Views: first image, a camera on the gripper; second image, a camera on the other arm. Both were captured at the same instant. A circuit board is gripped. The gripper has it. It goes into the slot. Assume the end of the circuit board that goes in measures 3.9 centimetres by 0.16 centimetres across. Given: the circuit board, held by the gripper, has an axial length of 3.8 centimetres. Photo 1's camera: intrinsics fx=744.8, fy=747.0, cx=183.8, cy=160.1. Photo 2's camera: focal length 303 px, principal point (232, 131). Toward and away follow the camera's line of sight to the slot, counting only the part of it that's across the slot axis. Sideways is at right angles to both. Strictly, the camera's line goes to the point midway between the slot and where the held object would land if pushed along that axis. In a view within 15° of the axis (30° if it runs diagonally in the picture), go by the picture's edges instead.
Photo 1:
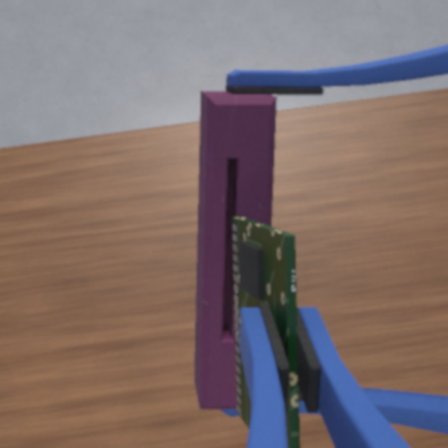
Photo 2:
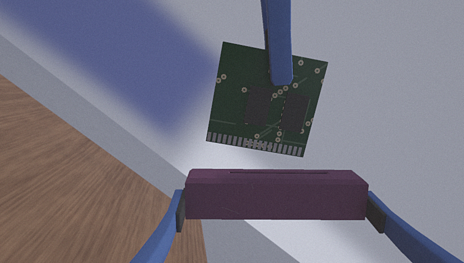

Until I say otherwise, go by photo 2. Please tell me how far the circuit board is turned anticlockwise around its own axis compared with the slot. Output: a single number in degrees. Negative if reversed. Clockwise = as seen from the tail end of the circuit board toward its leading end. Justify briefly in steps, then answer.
Across its leading end, its midline runs from (205, 140) to (302, 156)
Matched to the slot, that would run from (206, 140) to (302, 157)
So it's rolled about 1° anticlockwise
Answer: 1

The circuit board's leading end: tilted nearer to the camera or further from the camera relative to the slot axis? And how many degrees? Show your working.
If it were straight, the circuit board would be seen about 76° from end-on
It's seen about 72° from end-on
Its tail end leans 76 - 72 = 4° nearer to the camera, so its leading end points further from the camera
Answer: 4° further

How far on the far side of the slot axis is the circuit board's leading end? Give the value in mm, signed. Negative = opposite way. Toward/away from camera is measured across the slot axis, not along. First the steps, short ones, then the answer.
Photo 2: leading end at (254, 149), slot at (278, 172)
Photo 1: leading end at (238, 313), slot at (230, 251)
Let g be the gap along the axis, d the offset away from photo 2's camera, and s the offset to the right in photo 2
s ≈ -9.9 mm
In photo 2 it looks 8.4 mm out along the axis: 0.95 g + 0.32 d + 0.01 s = 8.4
In photo 1 it looks -3.9 mm across the axis (right is positive): -0.83 d + 0.56 s = -3.9
Solving: g = 9.6 mm, d = -2.0 mm
Answer: -2.0

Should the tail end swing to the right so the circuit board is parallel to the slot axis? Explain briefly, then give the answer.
Leading end at (254, 149)
20 mm back along its center line: (265, 99)
If it were straight, that would be at (256, 97)
The difference has a component of 9.4 px to the right
At about 2.66 px/mm, that's 9.4 / 2.66 = 3.5 mm
Its tail end leans asin(3.5 / 20) = 10° that way, so its leading end points to the left
Answer: no

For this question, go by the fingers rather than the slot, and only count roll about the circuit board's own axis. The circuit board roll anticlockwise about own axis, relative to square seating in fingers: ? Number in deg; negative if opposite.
1
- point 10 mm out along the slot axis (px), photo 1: (237, 266)
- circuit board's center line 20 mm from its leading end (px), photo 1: (263, 337)
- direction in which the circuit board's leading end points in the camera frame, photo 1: [-0.15, 0.00, 0.99]
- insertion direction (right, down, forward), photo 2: [-0.02, 0.98, 0.20]
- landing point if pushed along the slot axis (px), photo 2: (254, 172)
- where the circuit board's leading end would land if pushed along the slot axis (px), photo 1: (231, 297)

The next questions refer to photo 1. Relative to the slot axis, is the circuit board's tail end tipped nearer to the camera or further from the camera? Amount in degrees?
7° nearer
